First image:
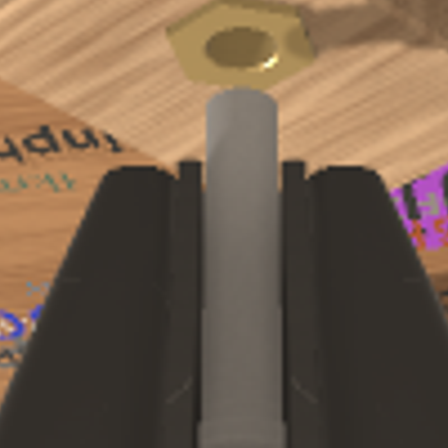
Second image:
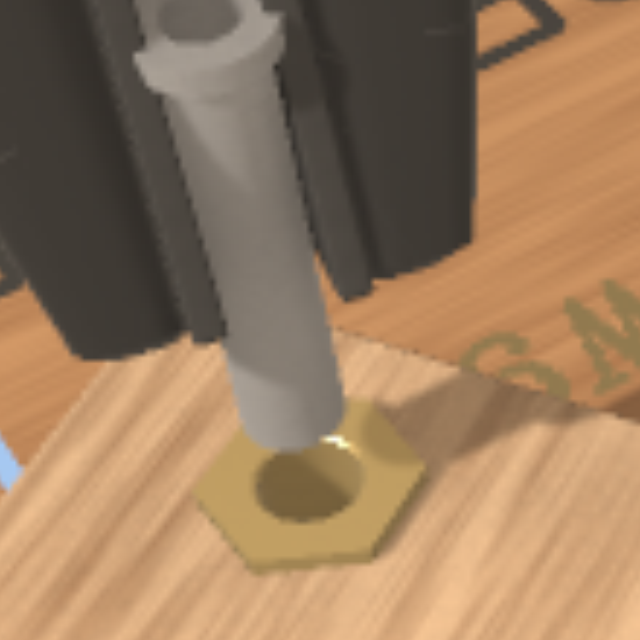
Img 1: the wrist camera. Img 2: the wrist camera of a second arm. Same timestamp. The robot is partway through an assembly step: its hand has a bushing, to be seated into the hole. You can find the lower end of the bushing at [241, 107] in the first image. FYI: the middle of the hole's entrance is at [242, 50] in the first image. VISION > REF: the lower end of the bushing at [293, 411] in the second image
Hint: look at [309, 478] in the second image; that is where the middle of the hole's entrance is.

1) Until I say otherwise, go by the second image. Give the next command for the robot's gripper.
It's lined up and straight, so push it straight in.
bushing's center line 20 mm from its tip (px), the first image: [241, 304]
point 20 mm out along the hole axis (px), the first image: [241, 233]
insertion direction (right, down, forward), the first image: [0.00, -0.73, 0.68]
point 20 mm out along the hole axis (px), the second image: [258, 265]
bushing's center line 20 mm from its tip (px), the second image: [240, 188]
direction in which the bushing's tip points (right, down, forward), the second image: [0.04, 0.65, 0.76]
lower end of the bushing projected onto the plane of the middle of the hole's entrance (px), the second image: [310, 478]
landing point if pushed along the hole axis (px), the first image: [242, 50]
